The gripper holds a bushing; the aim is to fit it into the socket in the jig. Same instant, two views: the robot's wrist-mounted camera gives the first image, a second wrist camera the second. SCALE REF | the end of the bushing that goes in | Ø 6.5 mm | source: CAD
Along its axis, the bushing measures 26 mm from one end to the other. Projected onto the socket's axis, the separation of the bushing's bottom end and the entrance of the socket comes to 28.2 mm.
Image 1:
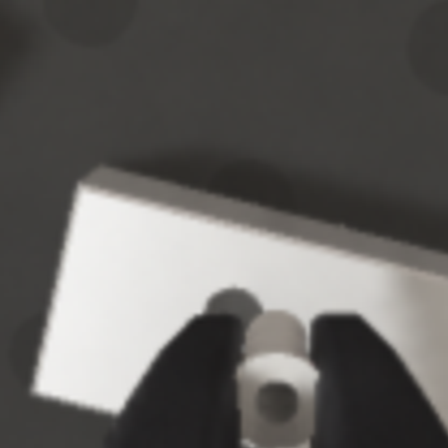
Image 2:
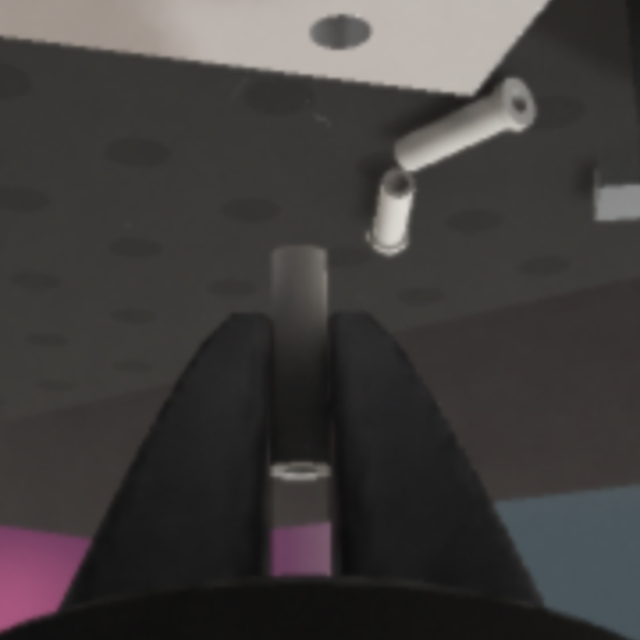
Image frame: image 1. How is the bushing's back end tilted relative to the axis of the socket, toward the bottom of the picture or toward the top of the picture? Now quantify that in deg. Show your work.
Tip at (276, 340)
20 mm back along its center line: (276, 385)
If it were straight, that would be at (276, 385)
The difference has a component of 0.0 px toward the top of the picture
At about 10.56 px/mm, that's 0.0 / 10.56 = 0.0 mm
Its back end leans asin(0.0 / 20) = 0° that way
Answer: 0 degrees

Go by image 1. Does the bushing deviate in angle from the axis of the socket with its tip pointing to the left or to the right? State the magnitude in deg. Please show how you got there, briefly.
Tip at (276, 340)
20 mm back along its center line: (276, 385)
If it were straight, that would be at (276, 385)
The difference has a component of 0.0 px to the left
At about 10.87 px/mm, that's 0.0 / 10.87 = 0.0 mm
Its back end leans asin(0.0 / 20) = 0° that way
Answer: 0 degrees

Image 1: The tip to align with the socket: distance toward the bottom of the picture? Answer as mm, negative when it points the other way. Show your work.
Tip at (276, 340), socket at (233, 318)
Gap along the axis ≈ 28.2 mm
Pushed straight in, it lands at (276, 292)
Its miss has a component of 25.5 px toward the top of the picture
Scale that way ≈ 7.92 px/mm
Offset = 25.5 / 7.92 = 3.2 mm
Answer: 3.2
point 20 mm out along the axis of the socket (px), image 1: (228, 353)
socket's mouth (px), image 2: (340, 32)
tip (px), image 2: (298, 255)
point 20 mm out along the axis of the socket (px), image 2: (343, 180)
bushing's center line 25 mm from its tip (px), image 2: (300, 459)
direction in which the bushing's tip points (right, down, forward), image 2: [0.00, -0.96, 0.27]
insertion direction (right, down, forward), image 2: [0.00, -0.96, 0.27]
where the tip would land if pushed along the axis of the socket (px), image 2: (297, 46)
